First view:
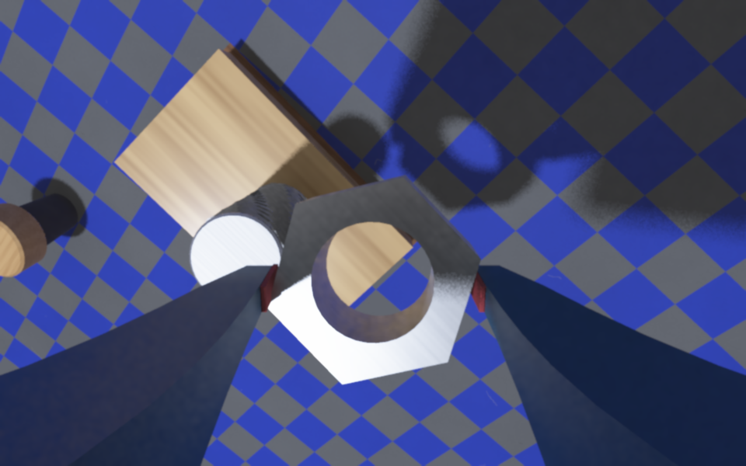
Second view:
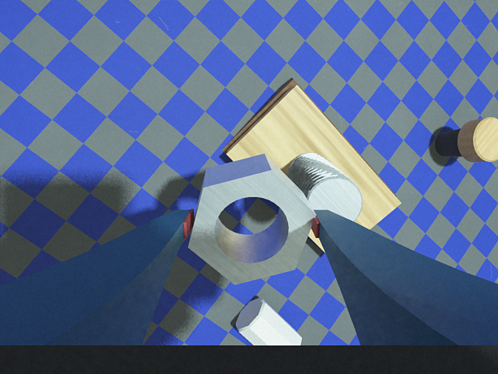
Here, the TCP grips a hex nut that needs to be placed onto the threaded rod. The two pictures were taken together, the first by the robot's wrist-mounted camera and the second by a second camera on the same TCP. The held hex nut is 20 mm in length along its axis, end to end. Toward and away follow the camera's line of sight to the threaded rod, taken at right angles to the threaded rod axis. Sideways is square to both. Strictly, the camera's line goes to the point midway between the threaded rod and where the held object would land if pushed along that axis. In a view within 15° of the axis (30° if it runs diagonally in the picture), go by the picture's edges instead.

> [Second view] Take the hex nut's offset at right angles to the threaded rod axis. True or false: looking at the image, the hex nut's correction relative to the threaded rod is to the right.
True
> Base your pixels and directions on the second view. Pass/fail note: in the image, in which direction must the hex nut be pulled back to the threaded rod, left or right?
Right
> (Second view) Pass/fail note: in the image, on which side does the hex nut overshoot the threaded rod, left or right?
Left
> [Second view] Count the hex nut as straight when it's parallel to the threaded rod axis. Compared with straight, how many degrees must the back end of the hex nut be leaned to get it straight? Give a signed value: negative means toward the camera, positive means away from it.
-6°
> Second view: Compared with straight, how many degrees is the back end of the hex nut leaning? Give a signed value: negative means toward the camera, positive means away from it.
+6°
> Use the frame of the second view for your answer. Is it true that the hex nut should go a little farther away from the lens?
Yes
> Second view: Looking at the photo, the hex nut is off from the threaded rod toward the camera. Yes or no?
Yes
